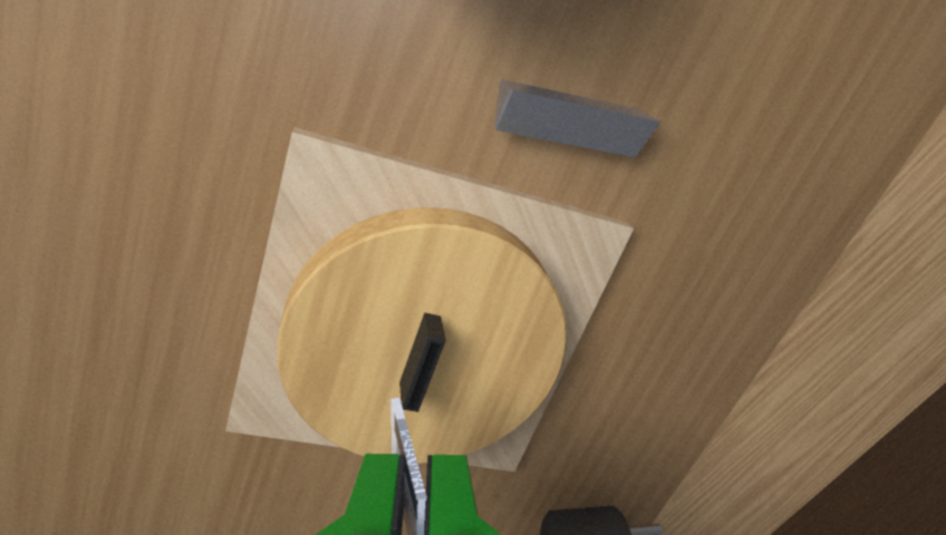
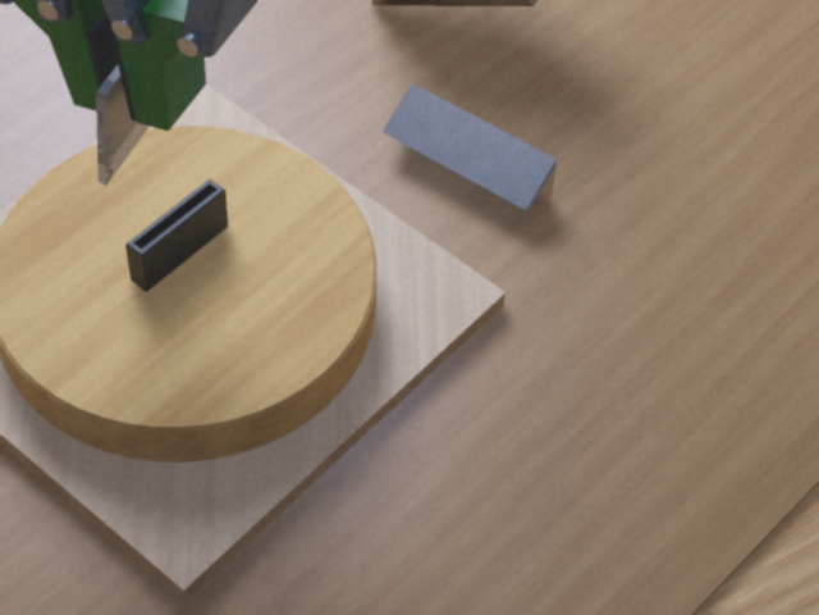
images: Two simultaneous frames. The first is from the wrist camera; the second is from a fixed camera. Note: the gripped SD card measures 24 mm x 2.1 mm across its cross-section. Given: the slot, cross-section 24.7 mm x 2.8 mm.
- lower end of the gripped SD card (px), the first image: (395, 431)
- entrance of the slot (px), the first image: (423, 376)
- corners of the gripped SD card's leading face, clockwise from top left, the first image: (391, 398), (399, 397), (398, 462), (391, 464)
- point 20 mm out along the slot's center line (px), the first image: (429, 423)
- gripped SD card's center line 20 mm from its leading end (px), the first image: (410, 492)
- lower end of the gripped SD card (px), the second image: (129, 146)
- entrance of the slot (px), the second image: (176, 215)
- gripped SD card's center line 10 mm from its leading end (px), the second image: (129, 119)
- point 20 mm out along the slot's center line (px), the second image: (169, 158)
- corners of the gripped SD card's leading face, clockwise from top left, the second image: (152, 108), (160, 111), (106, 186), (98, 182)
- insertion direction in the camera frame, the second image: [-0.03, 0.60, 0.80]
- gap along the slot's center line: 21 mm
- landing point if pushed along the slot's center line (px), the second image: (138, 206)
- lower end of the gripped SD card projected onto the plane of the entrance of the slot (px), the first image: (391, 382)
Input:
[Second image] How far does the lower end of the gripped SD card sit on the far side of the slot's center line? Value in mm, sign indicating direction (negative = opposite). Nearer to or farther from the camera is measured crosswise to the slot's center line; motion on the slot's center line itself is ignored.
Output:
4
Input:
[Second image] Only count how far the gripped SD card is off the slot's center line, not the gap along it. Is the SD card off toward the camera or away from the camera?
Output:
away from the camera
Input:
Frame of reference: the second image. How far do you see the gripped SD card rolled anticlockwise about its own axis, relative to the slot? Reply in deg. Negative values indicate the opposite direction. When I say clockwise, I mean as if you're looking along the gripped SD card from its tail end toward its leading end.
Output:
16
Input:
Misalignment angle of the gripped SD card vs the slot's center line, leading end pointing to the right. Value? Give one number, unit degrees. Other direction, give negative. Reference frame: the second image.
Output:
-5
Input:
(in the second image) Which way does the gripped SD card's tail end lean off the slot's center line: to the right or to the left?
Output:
right
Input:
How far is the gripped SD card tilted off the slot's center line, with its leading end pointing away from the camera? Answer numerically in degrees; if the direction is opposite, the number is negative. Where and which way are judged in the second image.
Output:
7
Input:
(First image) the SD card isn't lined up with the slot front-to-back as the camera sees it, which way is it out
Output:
back, away from the camera
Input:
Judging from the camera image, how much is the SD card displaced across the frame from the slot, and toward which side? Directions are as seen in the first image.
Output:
9 mm toward the left
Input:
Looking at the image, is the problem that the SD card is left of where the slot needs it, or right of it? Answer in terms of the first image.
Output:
It's left of it.
